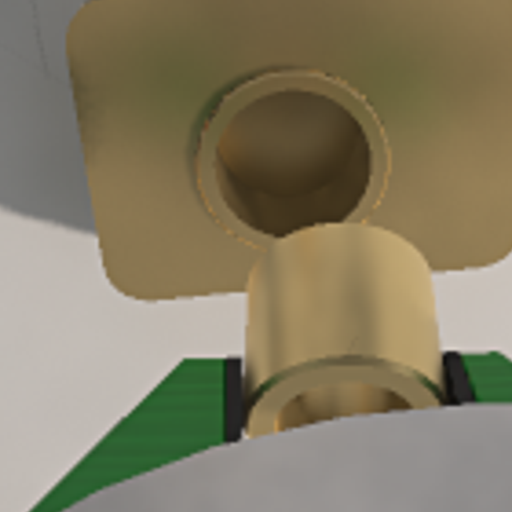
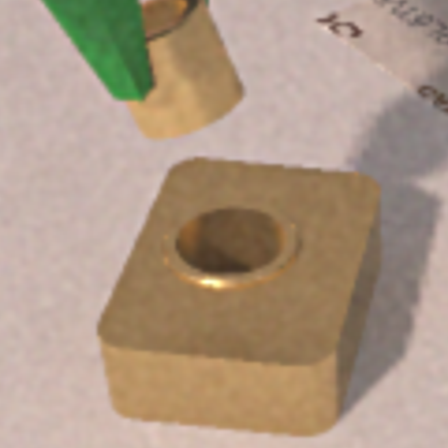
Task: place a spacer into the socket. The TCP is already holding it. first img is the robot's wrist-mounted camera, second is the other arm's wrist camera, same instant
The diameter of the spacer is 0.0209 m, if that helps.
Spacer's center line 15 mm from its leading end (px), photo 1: (344, 396)
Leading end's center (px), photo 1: (340, 291)
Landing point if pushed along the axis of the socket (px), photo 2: (209, 248)
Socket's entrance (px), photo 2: (231, 240)
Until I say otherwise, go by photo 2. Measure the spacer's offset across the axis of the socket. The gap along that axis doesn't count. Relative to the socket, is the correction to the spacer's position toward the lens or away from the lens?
Away from the lens
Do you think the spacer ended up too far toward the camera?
Yes
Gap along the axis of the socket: 0.0330 m
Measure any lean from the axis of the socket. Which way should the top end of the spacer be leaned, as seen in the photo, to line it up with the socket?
Right
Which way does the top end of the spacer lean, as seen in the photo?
Left
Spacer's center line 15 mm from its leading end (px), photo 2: (157, 37)
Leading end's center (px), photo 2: (192, 109)
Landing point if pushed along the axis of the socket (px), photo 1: (317, 188)
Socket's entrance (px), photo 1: (293, 166)
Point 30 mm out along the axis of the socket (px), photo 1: (308, 253)
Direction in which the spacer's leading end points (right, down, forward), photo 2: [0.28, 0.77, 0.58]
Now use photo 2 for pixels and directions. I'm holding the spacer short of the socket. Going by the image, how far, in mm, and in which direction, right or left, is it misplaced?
4.5 mm, left
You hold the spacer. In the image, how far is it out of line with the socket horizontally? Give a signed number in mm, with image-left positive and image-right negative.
+4.5 mm
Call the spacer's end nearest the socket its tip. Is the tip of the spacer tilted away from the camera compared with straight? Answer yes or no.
no
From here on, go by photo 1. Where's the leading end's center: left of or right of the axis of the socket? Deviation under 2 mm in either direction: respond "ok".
Right
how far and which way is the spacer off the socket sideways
2.8 mm right
